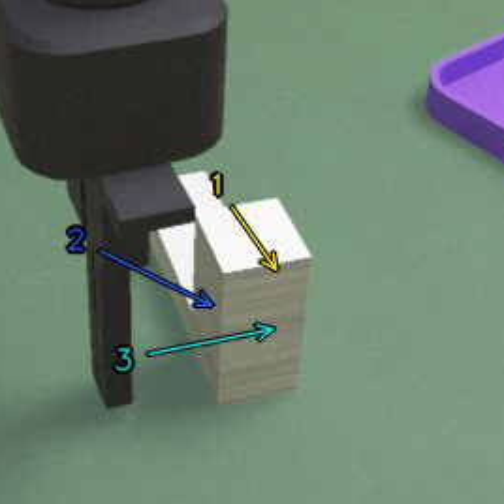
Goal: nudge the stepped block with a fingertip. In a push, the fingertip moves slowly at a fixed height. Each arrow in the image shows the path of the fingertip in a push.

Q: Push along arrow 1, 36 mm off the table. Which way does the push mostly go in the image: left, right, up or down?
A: down

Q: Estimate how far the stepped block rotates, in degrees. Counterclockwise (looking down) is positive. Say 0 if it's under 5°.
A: -8
